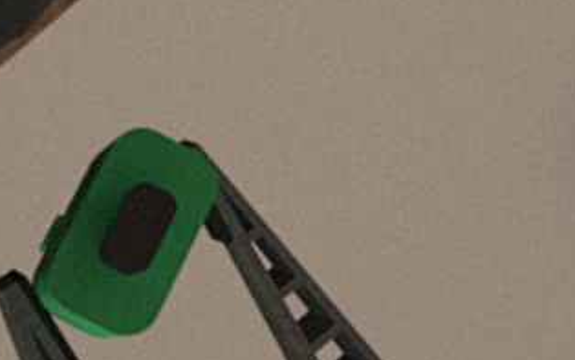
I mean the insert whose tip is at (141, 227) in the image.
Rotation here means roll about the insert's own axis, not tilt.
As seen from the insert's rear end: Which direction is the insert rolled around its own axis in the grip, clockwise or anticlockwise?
Clockwise
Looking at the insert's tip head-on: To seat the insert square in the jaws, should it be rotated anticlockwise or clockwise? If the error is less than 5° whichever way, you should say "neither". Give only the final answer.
Clockwise
